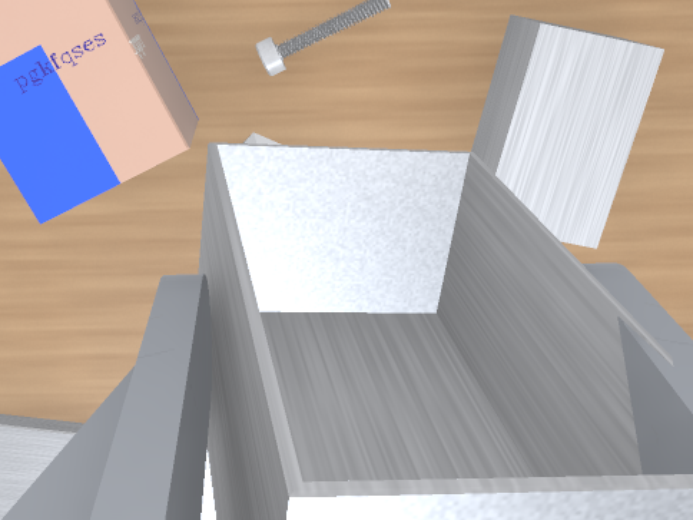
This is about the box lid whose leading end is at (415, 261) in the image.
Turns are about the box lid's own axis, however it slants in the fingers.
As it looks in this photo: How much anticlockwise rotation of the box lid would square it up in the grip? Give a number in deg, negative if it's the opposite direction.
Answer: -8.5
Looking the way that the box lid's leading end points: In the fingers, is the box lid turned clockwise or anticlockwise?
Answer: Clockwise
